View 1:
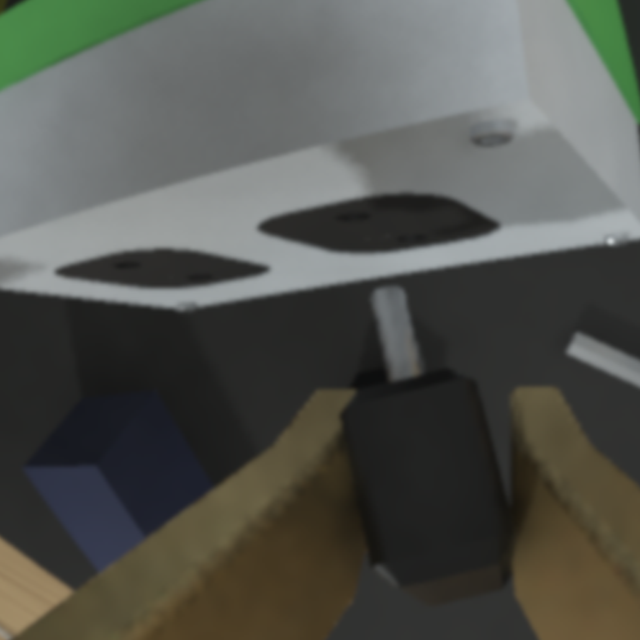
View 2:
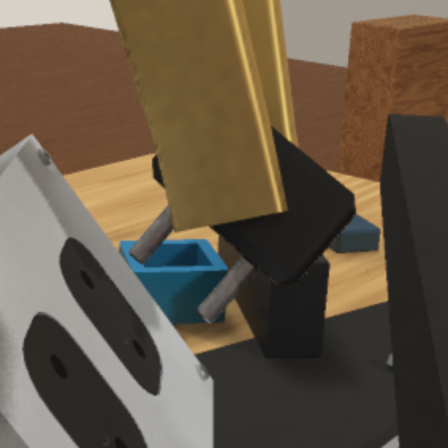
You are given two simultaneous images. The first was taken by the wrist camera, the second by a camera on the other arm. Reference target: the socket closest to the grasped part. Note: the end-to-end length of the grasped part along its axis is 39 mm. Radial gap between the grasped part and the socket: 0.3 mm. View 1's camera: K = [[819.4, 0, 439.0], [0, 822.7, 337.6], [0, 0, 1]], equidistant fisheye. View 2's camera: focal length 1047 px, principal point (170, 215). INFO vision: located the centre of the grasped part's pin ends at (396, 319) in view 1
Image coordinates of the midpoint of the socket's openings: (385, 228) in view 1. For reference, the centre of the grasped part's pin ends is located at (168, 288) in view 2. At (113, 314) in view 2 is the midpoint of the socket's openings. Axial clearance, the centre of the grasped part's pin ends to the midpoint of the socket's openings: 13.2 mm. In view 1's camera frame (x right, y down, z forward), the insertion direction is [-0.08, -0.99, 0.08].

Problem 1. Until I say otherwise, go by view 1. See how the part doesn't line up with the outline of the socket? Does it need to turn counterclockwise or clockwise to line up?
counterclockwise
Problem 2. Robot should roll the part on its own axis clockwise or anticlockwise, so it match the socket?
anticlockwise
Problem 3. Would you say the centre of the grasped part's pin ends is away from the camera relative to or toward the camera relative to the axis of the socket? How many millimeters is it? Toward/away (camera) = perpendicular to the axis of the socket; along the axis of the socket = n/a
Away, 1.5 mm
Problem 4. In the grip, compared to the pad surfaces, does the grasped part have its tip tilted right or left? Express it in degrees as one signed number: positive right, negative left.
-13
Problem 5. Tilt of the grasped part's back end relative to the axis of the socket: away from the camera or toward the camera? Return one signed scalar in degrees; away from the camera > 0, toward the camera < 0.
-19
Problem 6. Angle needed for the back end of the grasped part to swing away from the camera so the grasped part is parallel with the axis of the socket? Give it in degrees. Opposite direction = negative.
19
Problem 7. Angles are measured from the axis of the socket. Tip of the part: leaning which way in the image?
Left
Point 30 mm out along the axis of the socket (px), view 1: (401, 437)
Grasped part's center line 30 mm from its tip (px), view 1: (443, 521)
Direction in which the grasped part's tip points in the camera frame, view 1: [-0.22, -0.89, 0.39]
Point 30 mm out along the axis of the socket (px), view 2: (231, 240)
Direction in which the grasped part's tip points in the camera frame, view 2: [-0.65, 0.76, -0.01]
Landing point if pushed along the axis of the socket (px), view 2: (117, 320)
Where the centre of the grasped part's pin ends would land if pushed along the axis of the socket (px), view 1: (389, 230)
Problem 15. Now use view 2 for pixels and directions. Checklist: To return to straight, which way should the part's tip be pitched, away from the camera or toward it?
The tip should be pitched 11° away from the camera.
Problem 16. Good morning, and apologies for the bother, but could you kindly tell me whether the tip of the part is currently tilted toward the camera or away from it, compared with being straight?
Toward
